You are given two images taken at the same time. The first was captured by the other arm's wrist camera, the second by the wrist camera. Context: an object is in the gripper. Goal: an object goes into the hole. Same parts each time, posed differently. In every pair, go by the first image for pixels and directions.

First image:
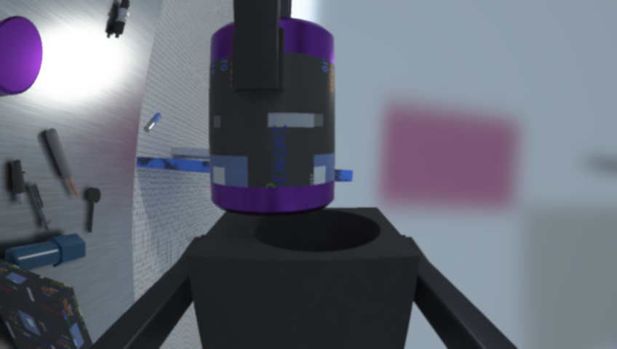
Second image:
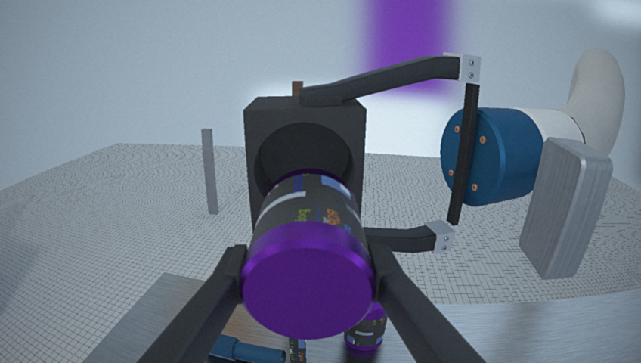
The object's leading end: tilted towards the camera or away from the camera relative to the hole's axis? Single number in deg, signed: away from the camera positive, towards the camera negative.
-2

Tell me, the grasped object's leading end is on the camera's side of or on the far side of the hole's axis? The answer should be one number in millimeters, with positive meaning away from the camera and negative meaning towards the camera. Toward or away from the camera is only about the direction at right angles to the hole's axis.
-2

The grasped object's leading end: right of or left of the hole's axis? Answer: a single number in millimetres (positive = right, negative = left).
-17
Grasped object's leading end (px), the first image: (272, 201)
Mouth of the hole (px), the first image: (315, 226)
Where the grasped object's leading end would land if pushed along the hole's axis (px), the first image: (273, 228)
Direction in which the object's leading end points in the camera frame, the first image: [0.00, 0.99, 0.11]

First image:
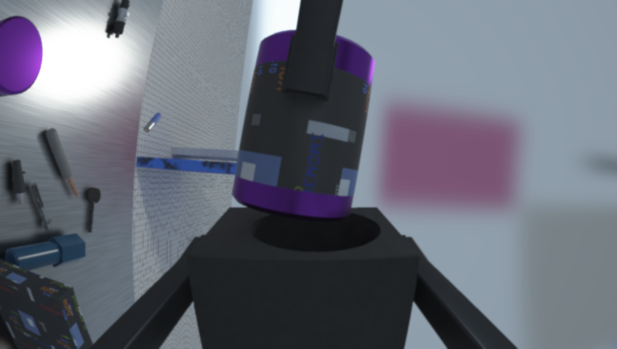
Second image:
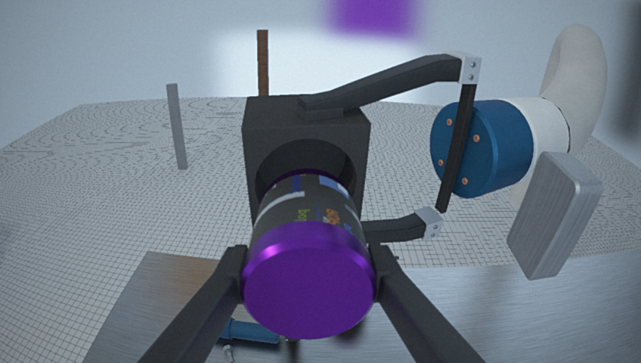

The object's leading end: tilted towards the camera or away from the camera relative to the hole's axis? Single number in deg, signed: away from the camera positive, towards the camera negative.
-6

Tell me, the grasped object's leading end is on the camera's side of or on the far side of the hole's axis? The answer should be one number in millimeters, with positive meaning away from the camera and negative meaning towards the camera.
0

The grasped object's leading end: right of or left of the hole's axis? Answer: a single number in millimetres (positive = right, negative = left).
-10
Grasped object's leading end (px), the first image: (290, 207)
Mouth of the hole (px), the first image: (315, 226)
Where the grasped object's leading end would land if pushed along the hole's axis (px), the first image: (290, 226)
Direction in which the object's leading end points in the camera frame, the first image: [-0.17, 0.98, 0.03]

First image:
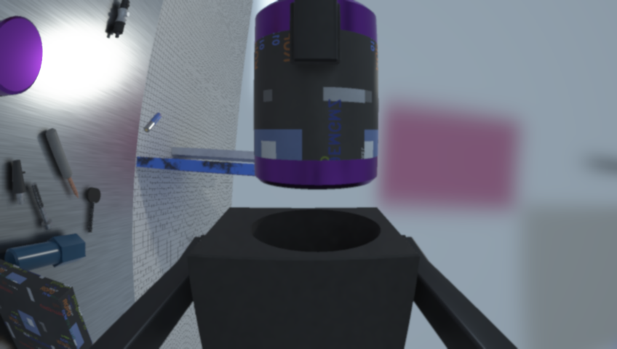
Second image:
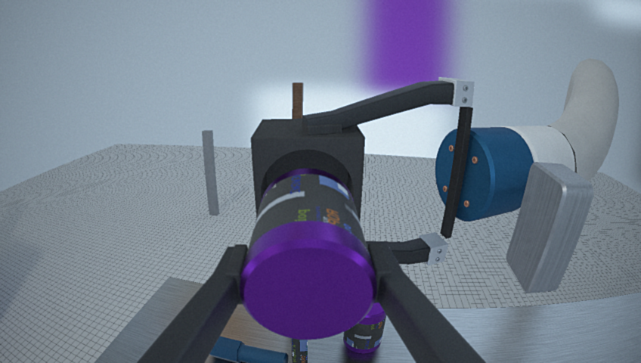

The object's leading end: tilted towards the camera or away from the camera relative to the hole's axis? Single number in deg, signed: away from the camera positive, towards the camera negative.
0

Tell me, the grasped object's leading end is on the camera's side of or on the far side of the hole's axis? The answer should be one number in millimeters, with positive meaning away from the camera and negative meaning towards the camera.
0

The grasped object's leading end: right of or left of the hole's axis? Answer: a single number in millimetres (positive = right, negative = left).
0
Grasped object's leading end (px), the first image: (315, 178)
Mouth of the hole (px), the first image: (315, 226)
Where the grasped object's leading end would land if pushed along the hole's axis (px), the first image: (315, 226)
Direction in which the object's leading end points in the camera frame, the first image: [0.00, 0.99, 0.14]

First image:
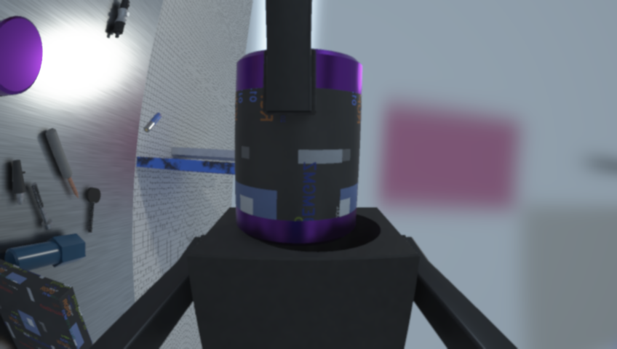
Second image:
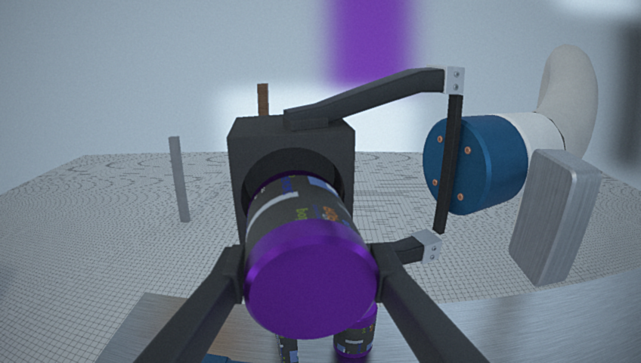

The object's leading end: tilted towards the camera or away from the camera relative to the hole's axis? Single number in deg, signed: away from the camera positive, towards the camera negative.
+1

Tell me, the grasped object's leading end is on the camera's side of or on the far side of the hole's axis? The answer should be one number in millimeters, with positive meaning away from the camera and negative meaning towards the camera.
0

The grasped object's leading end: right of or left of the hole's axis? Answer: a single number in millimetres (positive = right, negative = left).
-8
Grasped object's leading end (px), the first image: (295, 224)
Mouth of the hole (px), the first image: (315, 226)
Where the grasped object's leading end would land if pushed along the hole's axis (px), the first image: (295, 226)
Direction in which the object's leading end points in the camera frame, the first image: [-0.03, 0.99, 0.16]

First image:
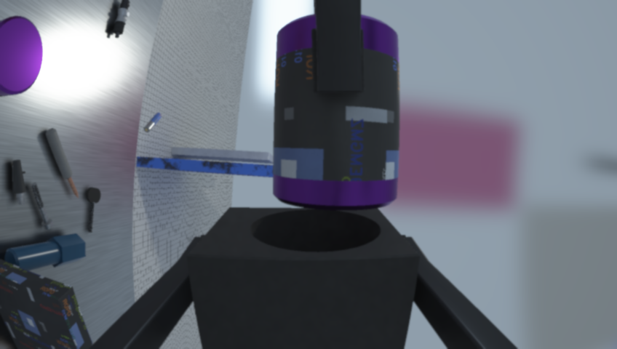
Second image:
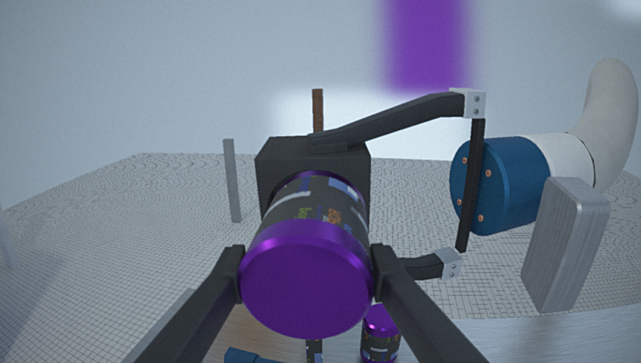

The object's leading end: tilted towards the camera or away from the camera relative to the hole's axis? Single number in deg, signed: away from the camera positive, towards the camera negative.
-4

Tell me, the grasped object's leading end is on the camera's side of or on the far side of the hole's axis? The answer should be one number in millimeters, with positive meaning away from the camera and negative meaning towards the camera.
-3

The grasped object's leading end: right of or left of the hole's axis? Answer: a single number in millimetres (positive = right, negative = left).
+8
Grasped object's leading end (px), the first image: (334, 198)
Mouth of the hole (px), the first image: (315, 226)
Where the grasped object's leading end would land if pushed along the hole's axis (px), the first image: (334, 229)
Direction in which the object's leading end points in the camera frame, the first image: [-0.02, 1.00, 0.08]

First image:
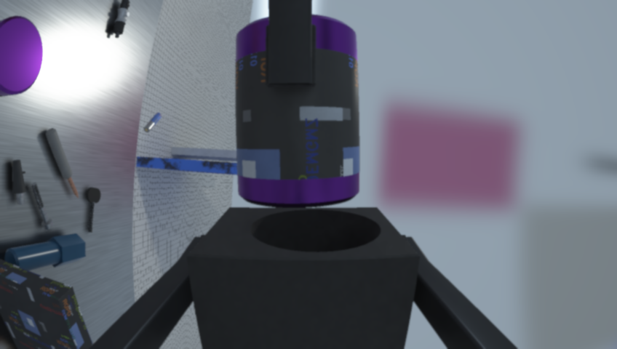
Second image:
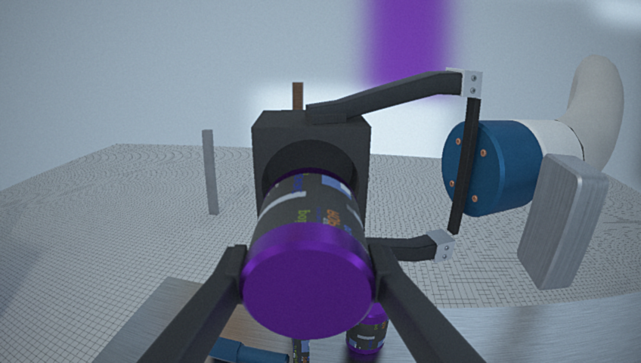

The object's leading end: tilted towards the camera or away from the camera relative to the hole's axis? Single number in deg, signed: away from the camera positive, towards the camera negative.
-2

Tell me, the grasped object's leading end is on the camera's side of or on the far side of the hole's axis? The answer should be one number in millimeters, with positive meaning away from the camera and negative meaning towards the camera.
0

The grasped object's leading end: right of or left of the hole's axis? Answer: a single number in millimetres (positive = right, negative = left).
-7
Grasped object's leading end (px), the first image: (298, 195)
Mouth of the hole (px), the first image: (315, 226)
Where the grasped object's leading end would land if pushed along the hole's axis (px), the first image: (298, 226)
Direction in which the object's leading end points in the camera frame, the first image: [0.02, 0.99, 0.11]
